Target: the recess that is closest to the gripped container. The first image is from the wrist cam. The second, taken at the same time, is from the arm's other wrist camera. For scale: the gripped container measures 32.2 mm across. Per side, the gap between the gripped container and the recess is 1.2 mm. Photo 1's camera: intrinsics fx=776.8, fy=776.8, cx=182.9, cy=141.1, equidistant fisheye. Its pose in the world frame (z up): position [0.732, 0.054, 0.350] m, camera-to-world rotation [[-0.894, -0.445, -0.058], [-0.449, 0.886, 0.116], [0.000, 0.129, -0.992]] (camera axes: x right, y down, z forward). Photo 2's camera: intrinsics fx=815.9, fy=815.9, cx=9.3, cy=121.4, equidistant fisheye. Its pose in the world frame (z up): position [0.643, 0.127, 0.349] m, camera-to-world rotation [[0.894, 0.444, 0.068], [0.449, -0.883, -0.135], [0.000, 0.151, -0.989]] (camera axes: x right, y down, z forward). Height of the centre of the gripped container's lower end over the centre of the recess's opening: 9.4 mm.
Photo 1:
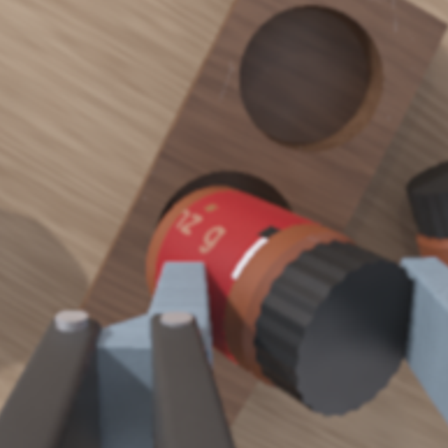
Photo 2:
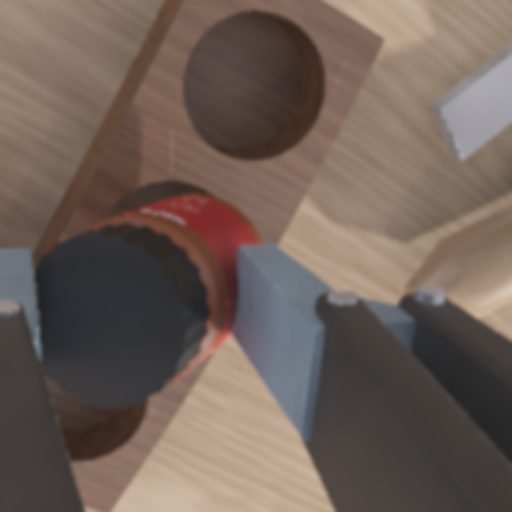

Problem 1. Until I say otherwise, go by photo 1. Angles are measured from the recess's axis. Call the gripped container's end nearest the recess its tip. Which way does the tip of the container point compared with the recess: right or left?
Left

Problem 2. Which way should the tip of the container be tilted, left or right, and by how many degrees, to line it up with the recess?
Right, 31 degrees

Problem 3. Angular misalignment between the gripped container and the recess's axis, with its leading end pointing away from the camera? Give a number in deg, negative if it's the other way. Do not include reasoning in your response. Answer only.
-12

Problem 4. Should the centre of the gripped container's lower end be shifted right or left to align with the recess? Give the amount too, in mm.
right, 5.9 mm

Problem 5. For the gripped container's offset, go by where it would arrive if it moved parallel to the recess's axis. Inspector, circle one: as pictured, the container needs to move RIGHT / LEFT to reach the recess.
Right
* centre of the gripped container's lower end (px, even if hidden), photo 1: [203, 253]
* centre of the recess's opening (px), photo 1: [227, 241]
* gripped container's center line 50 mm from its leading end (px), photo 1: [358, 339]
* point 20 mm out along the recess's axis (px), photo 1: [232, 265]
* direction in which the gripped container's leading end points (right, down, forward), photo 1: [-0.53, -0.20, 0.82]
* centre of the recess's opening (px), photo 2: [166, 253]
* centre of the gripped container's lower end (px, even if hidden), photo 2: [200, 264]
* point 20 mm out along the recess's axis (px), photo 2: [184, 282]
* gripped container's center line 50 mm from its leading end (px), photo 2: [102, 322]
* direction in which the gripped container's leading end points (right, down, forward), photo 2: [0.53, -0.04, 0.85]
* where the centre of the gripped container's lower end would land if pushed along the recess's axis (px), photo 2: [191, 252]
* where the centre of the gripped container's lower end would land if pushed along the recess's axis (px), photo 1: [202, 242]
